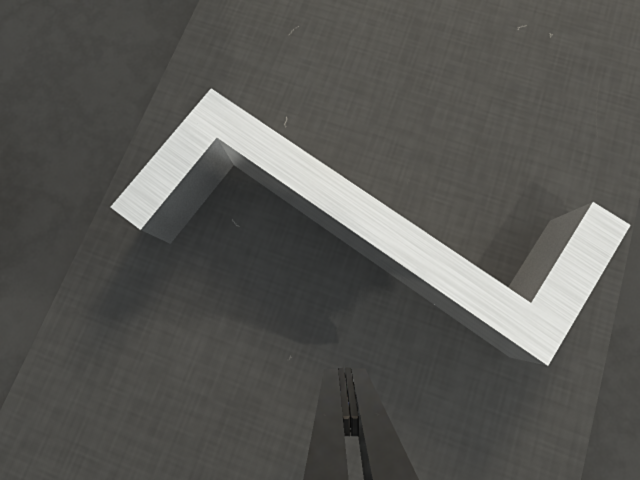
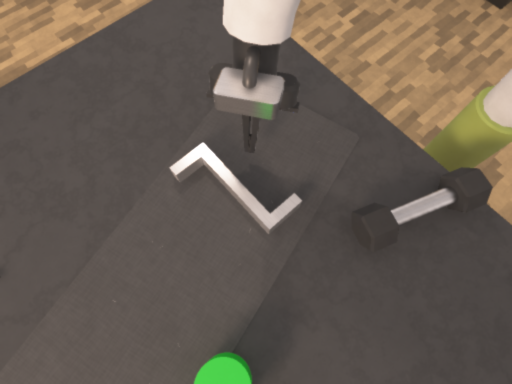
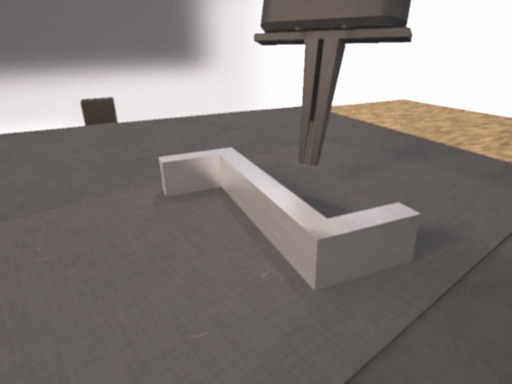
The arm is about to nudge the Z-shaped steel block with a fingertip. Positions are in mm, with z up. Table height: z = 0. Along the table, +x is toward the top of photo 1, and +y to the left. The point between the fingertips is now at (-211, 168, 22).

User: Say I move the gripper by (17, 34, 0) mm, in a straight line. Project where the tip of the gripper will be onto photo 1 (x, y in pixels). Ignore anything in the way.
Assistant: (248, 324)

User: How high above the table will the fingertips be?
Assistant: 22 mm

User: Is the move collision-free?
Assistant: Yes
